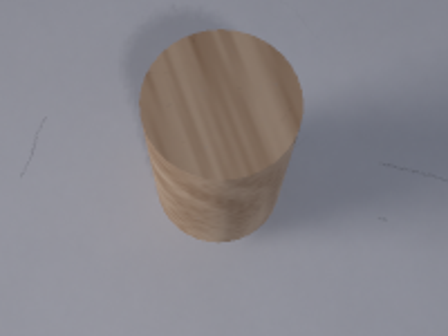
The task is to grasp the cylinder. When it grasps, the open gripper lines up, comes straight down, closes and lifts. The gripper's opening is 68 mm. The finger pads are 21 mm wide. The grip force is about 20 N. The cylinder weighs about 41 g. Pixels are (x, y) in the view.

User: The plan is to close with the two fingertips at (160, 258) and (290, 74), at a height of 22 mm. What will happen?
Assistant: It's held firmly, and lifts cleanly.
